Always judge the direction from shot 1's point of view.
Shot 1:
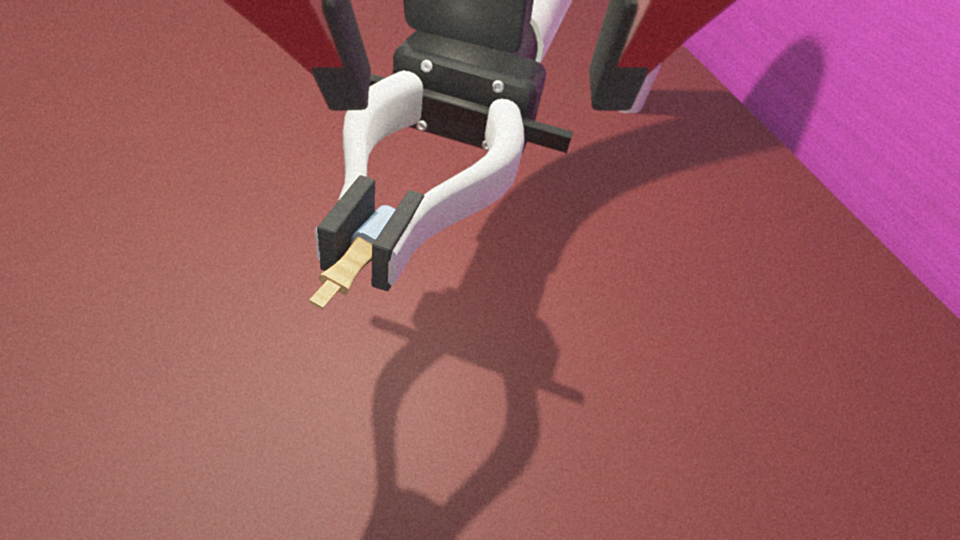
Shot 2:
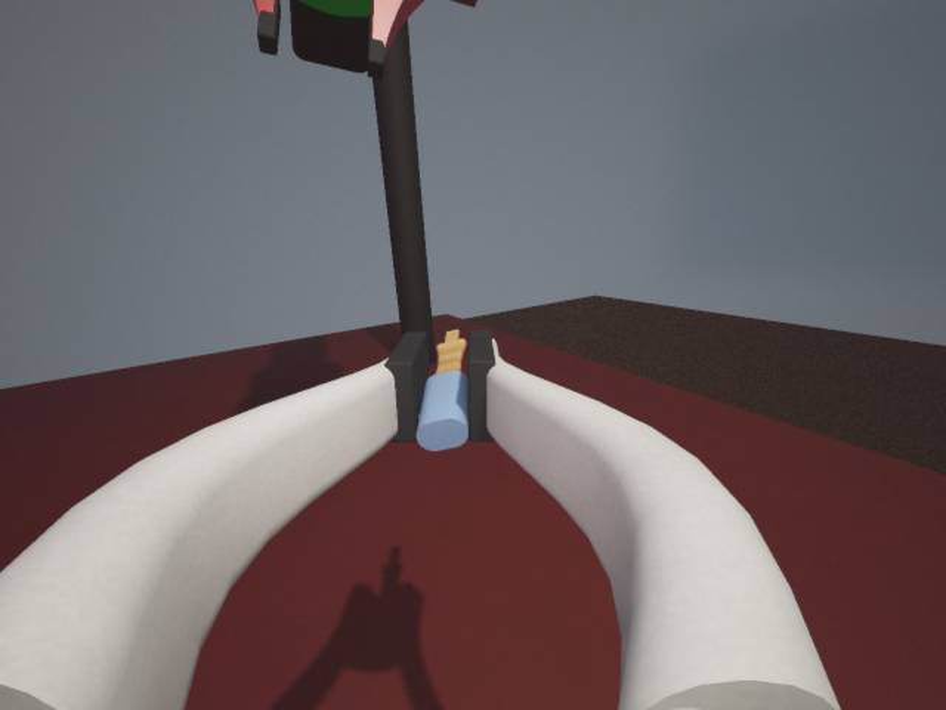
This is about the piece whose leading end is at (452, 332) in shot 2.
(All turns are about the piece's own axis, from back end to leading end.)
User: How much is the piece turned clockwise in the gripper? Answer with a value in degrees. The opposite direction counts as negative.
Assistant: 14.1
